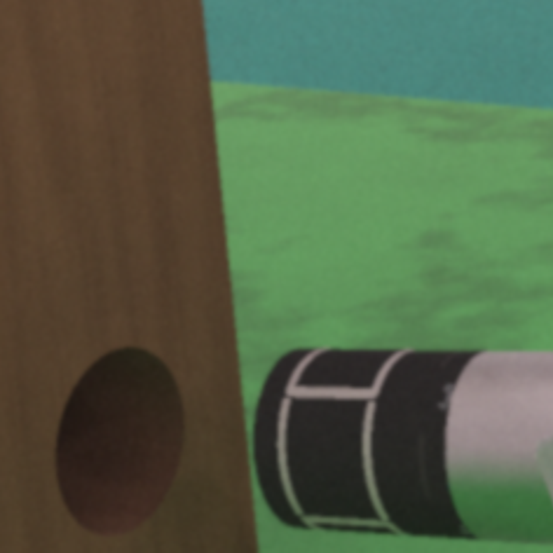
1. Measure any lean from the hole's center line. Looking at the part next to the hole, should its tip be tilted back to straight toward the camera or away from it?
Its tip should be tilted back away from the camera.
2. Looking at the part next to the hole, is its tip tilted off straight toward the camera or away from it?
Its tip is tilted off toward the camera.
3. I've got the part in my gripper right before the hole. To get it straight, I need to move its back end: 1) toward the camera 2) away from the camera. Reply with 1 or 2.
1
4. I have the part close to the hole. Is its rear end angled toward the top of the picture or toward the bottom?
Top
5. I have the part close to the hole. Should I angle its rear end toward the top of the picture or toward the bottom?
Bottom
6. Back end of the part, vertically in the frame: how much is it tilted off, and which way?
8°, up
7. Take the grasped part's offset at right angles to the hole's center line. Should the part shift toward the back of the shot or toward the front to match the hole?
Toward the front
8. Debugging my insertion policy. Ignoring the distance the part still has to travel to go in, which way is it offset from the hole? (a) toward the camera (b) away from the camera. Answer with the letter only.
b
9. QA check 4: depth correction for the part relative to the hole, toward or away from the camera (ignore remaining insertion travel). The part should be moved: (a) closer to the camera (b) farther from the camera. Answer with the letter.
a
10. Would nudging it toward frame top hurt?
Yes
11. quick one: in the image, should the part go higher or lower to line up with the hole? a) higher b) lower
b
